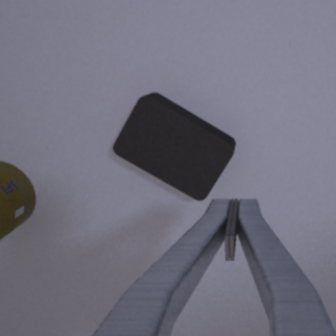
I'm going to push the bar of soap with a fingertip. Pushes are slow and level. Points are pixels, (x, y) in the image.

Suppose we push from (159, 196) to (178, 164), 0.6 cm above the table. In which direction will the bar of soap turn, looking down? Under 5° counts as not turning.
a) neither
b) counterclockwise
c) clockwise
b
